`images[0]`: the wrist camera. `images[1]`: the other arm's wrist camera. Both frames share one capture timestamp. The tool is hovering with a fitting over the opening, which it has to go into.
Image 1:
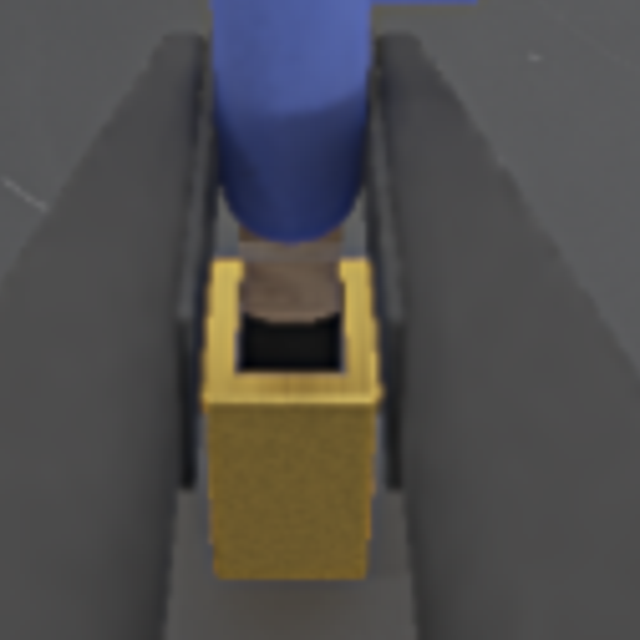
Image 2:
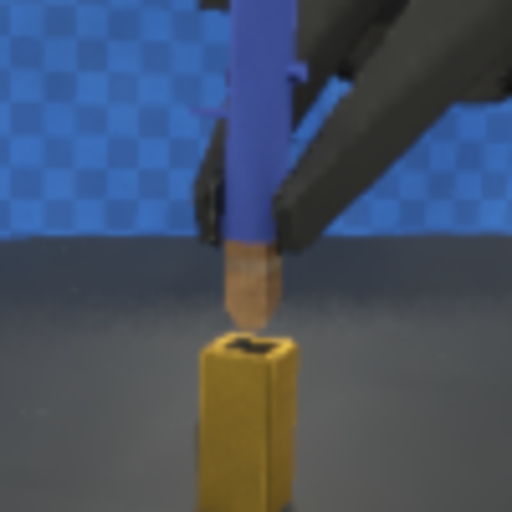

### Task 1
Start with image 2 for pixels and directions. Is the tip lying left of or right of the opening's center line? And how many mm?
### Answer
0.0 mm

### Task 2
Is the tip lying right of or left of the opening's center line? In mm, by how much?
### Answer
0.0 mm

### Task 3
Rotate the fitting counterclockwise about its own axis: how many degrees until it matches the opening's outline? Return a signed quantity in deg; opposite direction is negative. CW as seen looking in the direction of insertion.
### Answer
0

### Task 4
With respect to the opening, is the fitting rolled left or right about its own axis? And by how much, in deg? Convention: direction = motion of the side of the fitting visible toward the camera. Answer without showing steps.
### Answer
0 deg

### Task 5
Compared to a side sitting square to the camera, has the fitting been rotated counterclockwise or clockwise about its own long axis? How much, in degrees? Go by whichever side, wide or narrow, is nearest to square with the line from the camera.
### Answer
Can't tell exactly from this view: probably between 69 deg clockwise and 13 deg clockwise. I'd look again from closer, or from another side.
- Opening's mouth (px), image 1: (290, 326)
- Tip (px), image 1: (290, 303)
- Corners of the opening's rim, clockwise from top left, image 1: (239, 282), (342, 282), (344, 371), (237, 371)
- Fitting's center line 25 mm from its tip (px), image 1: (290, 49)
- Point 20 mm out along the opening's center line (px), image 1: (290, 135)
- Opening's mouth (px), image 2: (250, 345)
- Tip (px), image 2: (251, 328)
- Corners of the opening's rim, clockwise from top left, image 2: (218, 348), (237, 337), (282, 343), (264, 354)
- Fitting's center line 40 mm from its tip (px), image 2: (262, 48)
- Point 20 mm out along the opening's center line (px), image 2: (256, 210)
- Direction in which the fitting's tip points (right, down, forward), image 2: [-0.06, 0.97, 0.25]
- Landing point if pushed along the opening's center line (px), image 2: (250, 345)
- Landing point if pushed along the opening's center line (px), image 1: (290, 326)
